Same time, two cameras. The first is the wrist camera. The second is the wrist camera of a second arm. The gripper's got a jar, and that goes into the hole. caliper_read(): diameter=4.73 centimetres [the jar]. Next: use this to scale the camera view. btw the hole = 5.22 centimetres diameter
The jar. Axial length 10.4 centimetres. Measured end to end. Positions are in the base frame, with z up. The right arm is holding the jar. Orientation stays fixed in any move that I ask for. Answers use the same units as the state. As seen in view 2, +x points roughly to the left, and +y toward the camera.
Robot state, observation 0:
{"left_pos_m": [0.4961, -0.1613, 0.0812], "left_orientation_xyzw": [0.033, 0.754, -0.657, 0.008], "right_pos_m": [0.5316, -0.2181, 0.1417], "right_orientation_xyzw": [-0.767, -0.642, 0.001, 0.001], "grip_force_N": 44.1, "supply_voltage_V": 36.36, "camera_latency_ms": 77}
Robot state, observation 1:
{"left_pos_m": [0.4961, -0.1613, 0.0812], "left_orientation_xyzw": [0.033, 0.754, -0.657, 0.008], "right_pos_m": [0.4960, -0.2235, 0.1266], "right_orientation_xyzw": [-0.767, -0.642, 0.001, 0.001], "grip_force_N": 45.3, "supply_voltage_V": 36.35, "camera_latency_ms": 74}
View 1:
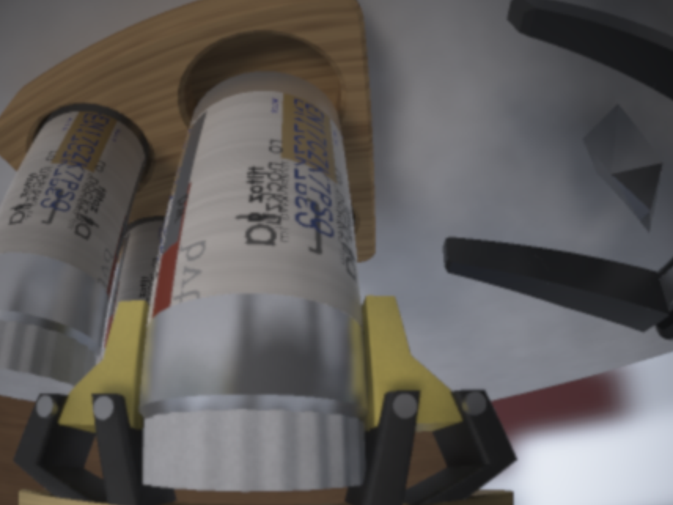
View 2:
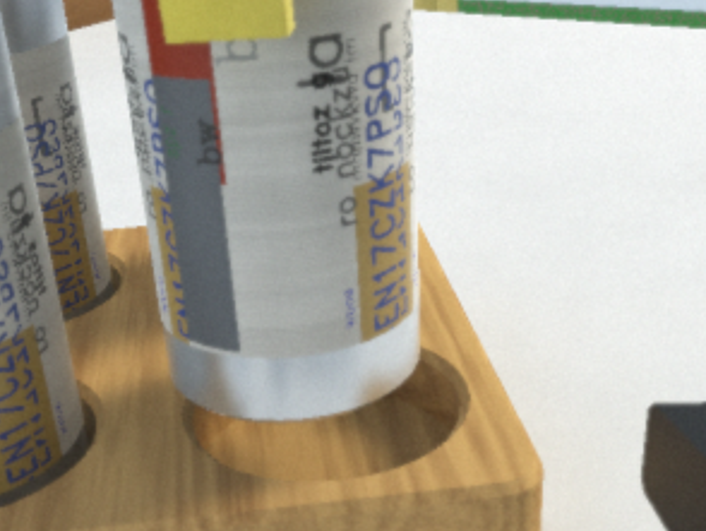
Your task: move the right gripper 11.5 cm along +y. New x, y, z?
[0.4960, -0.1085, 0.1266]
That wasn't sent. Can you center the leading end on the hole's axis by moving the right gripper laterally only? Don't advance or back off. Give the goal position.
[0.4907, -0.2240, 0.1266]
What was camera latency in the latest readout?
74 ms
